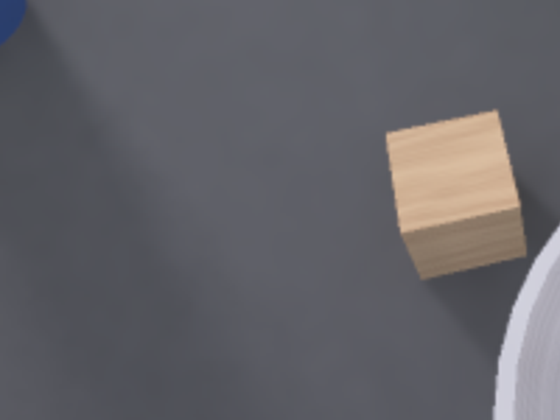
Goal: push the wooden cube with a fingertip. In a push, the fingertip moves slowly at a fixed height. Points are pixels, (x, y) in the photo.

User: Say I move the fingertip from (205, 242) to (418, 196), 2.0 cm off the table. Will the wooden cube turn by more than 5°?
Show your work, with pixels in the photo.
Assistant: In the photo, it goes mostly right.
The center of mass is at (458, 196). Projected to the push's height, it's at (455, 186).
The push's line passes through the center of mass.
Pushing right, through the center of mass, slides it with almost no turn.
Answer: No.
